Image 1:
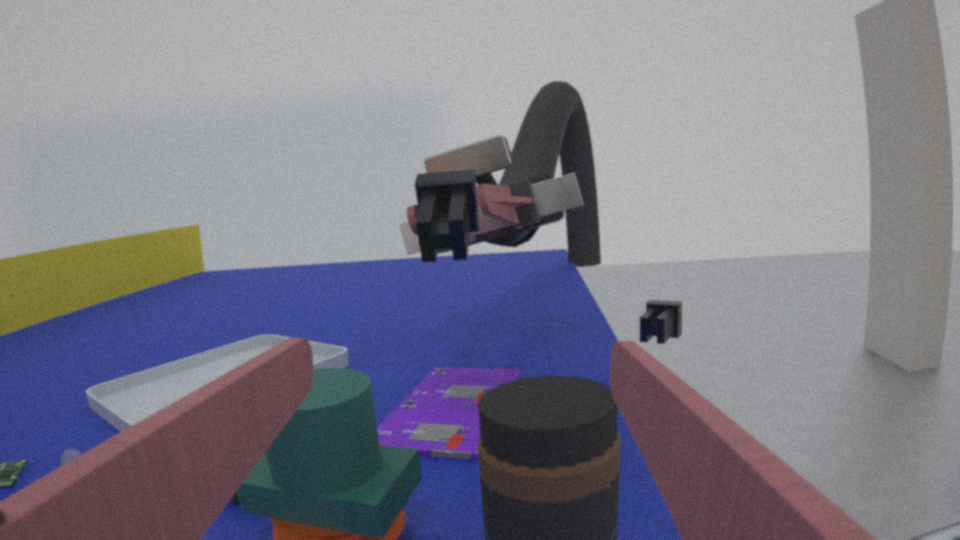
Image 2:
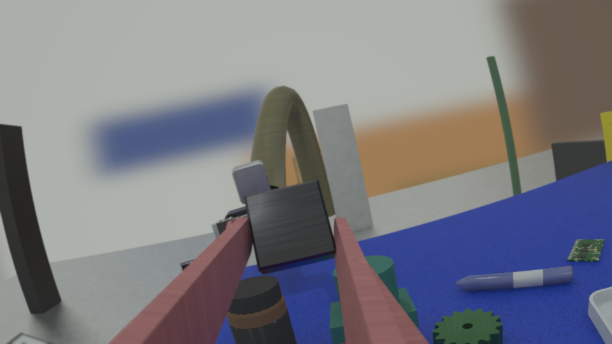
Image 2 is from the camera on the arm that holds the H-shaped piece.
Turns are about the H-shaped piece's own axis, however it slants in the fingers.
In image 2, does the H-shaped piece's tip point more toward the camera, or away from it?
away

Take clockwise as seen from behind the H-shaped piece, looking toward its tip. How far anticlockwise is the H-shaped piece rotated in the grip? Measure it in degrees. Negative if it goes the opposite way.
13.8
